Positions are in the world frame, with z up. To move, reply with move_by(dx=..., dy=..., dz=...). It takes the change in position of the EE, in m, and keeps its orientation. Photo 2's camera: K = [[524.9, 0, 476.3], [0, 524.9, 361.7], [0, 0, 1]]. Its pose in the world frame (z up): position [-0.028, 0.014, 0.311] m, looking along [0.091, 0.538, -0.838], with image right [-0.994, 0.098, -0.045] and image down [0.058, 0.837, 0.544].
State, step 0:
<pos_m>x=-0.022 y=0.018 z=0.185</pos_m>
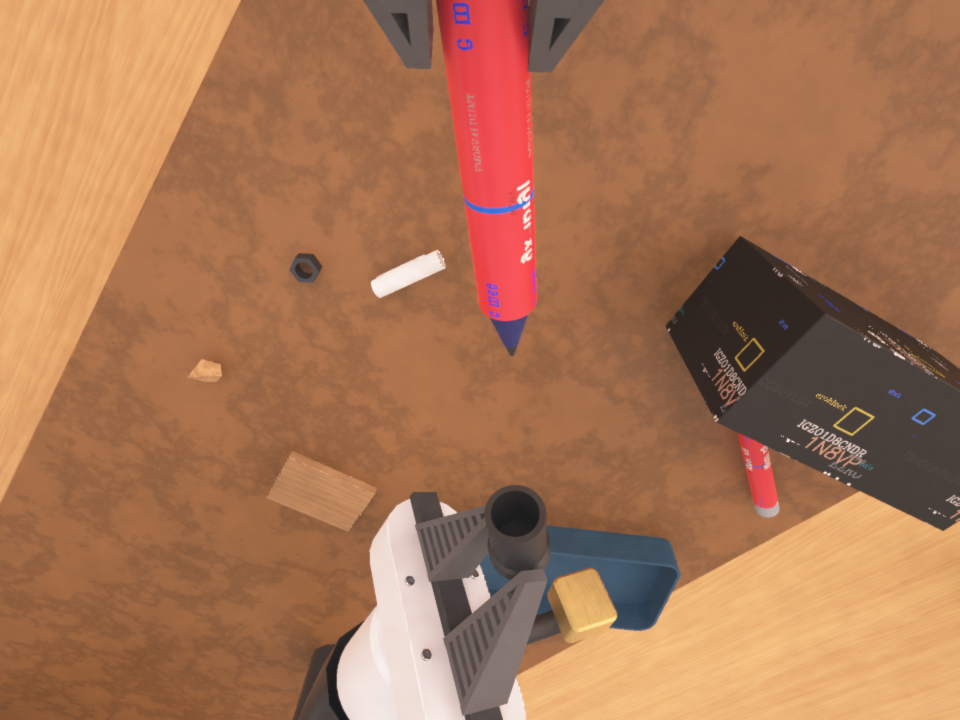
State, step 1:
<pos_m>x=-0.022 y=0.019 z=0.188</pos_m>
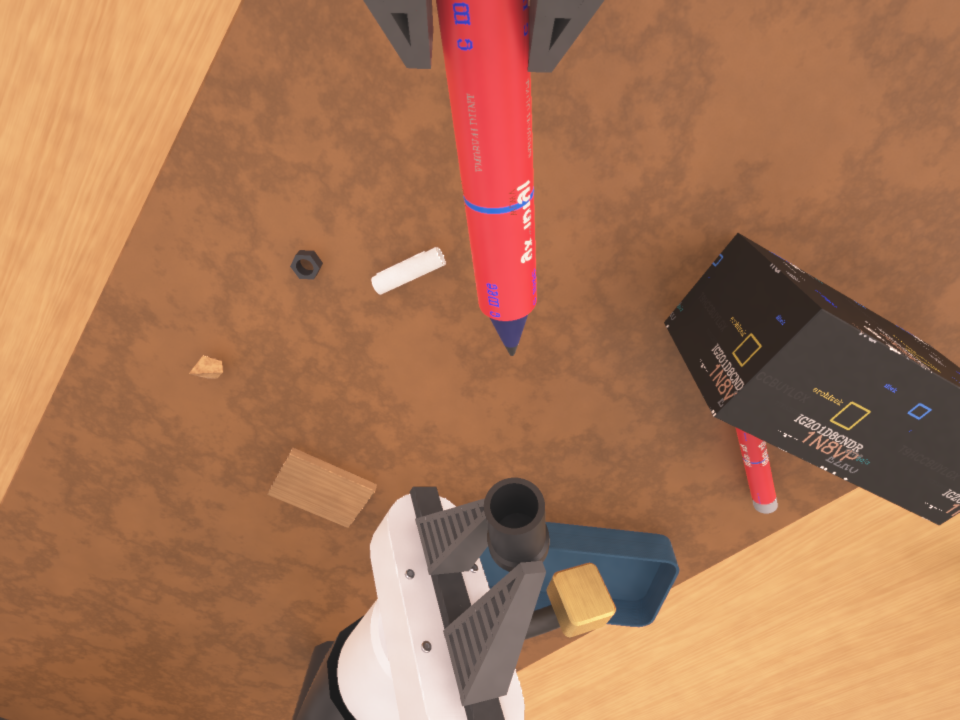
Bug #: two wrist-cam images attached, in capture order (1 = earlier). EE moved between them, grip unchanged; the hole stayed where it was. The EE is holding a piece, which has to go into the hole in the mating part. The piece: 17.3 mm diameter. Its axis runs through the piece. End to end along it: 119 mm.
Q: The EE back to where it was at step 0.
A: move_by(dx=0.000, dy=-0.001, dz=-0.003)

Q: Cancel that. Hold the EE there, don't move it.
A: move_by(dx=0.000, dy=0.000, dz=0.000)

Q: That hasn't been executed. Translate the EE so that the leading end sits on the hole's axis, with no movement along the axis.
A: move_by(dx=0.003, dy=0.007, dz=0.025)
